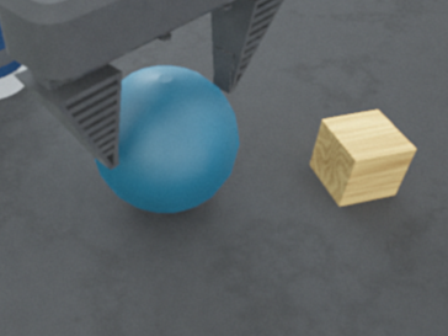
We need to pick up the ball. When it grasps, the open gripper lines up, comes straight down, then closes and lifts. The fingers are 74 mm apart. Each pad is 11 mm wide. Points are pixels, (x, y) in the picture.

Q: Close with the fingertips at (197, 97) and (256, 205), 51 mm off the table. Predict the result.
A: A finger hits the ball on the way in.
